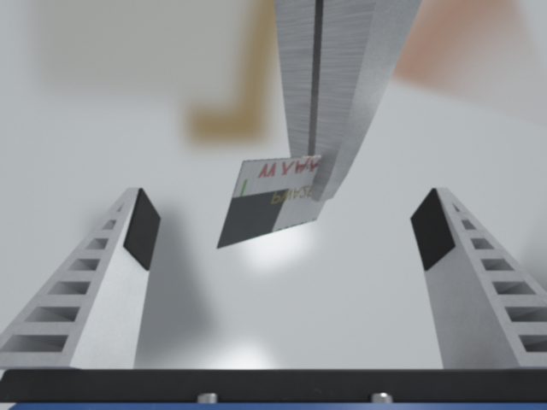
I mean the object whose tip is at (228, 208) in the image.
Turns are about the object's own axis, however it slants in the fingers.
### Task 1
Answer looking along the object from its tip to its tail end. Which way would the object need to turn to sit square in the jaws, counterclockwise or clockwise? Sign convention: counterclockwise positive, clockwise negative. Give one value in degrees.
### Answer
+19
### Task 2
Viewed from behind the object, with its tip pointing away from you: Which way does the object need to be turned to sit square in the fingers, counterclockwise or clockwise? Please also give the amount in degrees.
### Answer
19 degrees clockwise
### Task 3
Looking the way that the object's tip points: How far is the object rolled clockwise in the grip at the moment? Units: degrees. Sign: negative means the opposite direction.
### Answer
-19
